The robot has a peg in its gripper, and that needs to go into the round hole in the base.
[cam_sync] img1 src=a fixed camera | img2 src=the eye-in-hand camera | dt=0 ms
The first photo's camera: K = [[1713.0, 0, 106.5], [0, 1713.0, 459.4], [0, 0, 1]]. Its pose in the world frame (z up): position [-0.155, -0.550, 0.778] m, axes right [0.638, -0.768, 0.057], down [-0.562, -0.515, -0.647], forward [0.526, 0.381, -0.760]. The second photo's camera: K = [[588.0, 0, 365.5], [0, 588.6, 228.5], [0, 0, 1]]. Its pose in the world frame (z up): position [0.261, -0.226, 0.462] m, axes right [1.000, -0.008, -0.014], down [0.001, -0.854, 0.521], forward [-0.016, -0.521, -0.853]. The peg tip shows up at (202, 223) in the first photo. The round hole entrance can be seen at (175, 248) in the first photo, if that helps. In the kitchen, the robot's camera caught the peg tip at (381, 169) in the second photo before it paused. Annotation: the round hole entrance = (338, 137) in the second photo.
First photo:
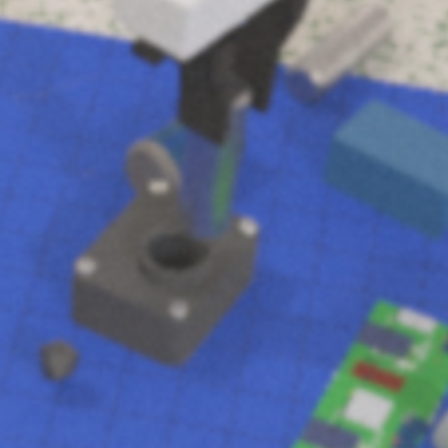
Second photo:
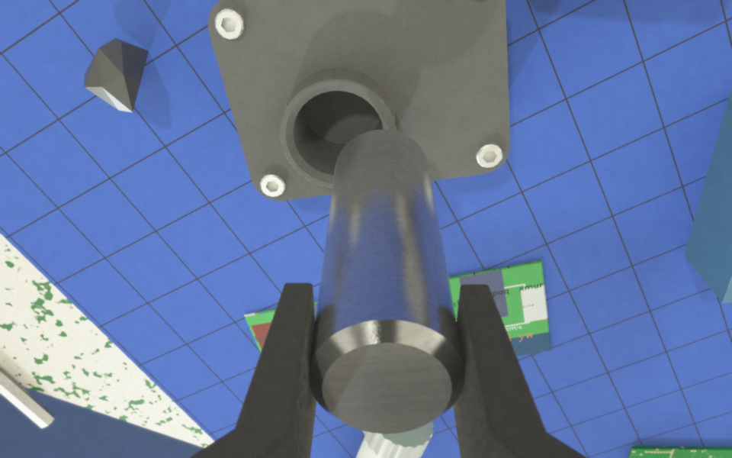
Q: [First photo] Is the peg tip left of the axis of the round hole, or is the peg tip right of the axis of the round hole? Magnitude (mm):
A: 9.0 mm right
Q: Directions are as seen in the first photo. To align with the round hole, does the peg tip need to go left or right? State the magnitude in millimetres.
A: 9.0 mm left
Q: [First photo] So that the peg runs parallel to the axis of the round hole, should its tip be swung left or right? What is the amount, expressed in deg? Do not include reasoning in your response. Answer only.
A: 1° right
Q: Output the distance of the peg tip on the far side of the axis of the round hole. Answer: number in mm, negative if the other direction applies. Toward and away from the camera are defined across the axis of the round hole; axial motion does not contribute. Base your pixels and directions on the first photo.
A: 6.3
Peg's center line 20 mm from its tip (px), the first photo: (208, 183)
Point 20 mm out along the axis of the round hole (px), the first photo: (180, 209)
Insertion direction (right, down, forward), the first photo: [-0.06, 0.65, 0.76]
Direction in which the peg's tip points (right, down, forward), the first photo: [-0.07, 0.64, 0.76]
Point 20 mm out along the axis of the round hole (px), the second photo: (332, 175)
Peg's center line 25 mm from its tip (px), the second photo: (383, 229)
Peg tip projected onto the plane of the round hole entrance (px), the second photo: (381, 153)
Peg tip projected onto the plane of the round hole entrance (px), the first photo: (200, 240)
